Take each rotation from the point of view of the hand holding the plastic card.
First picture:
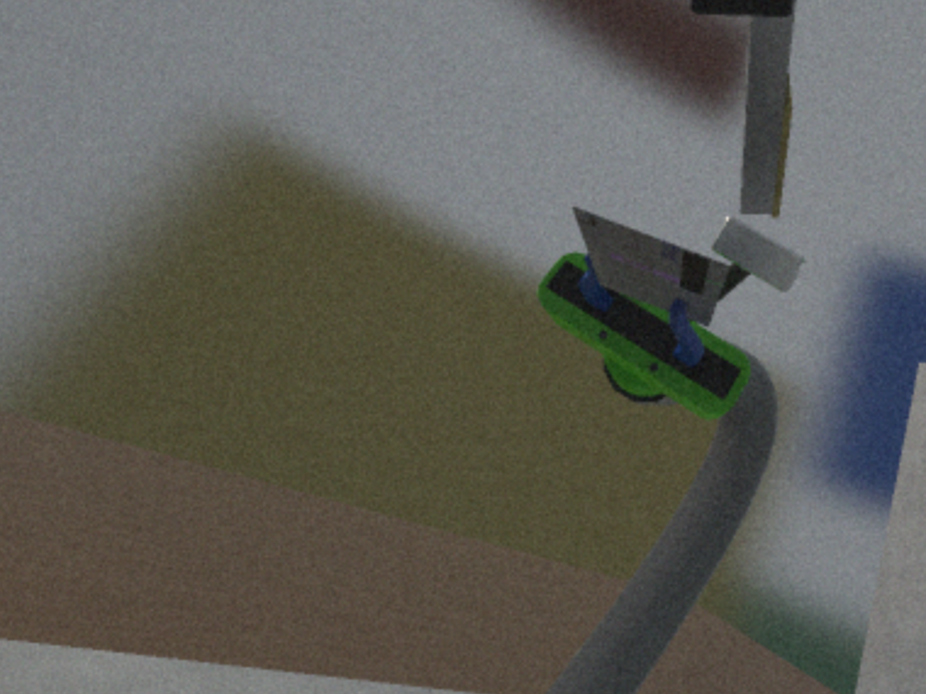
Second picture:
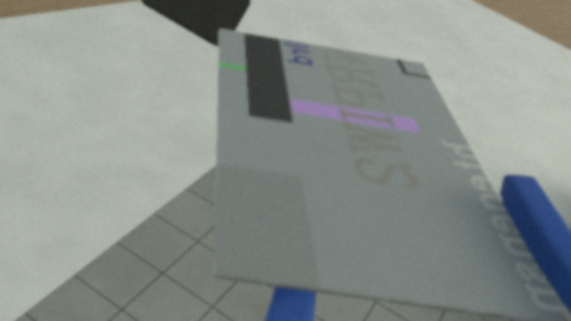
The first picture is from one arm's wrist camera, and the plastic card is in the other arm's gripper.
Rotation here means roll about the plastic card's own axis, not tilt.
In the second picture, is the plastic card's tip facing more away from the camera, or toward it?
away
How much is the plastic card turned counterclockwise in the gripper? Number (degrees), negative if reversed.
-11
